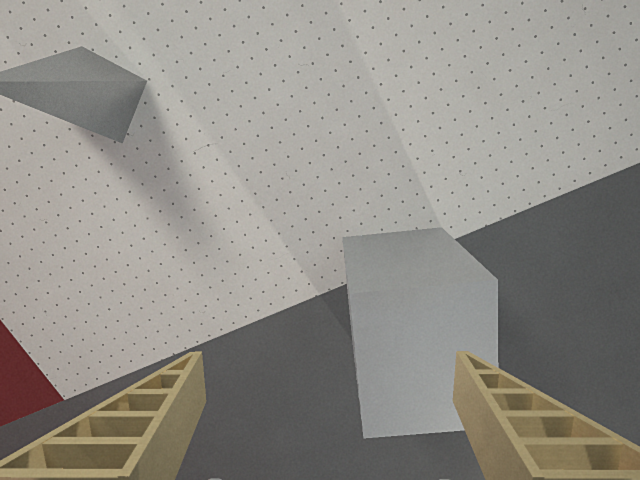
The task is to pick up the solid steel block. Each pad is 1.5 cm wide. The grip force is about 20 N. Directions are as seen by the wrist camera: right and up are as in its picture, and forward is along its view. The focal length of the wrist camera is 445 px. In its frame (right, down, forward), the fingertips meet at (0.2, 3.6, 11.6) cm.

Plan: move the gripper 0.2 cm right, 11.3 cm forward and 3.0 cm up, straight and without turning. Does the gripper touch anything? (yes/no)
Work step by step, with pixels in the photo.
Path of the gripper's tip: (328, 376) to (327, 249)
Height above the table: 12.9 cm to 1.2 cm
After 4.9 cm, a finger hits the solid steel block at (416, 320).
Answer: yes
